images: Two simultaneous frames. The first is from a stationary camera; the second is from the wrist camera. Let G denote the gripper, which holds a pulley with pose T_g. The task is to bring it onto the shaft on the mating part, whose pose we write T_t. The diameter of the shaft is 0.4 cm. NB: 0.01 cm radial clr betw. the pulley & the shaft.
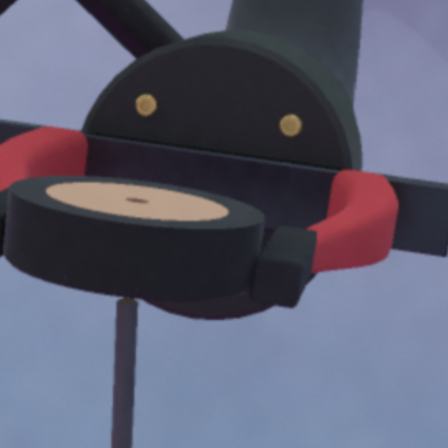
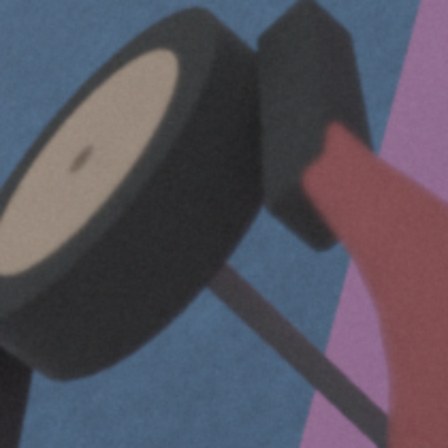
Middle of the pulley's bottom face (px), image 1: [128, 270]
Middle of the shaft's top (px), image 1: [127, 300]
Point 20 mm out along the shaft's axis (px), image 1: [131, 189]
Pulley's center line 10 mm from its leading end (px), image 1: [135, 214]
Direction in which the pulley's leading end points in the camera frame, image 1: [-0.11, 0.95, 0.30]
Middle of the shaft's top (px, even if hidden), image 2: [191, 251]
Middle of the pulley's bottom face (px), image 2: [160, 222]
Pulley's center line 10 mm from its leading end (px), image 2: [97, 172]
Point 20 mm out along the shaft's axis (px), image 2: [76, 142]
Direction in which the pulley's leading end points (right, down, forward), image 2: [0.73, 0.59, 0.33]
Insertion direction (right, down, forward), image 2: [0.68, 0.65, 0.35]
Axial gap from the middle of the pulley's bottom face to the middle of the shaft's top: 5.6 mm
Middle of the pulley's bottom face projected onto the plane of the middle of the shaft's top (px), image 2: [191, 251]
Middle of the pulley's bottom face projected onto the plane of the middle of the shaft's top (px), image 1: [127, 300]
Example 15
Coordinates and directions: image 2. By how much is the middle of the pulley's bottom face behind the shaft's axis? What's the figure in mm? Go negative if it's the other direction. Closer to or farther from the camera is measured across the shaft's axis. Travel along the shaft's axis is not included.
0.0
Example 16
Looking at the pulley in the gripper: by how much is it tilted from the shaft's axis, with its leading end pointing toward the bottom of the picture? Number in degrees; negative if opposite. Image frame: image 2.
-4.4
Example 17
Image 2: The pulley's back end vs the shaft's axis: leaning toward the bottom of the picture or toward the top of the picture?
Down
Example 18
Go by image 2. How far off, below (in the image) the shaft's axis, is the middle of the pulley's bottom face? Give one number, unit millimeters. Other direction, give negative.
0.1
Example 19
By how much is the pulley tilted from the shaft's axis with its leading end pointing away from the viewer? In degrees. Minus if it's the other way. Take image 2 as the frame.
-1.1
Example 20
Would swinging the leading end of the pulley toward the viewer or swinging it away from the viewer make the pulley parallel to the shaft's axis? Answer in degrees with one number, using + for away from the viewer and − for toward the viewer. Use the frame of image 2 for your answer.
1.1
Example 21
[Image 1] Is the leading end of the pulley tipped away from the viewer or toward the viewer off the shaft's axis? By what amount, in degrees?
Toward, 0.1°
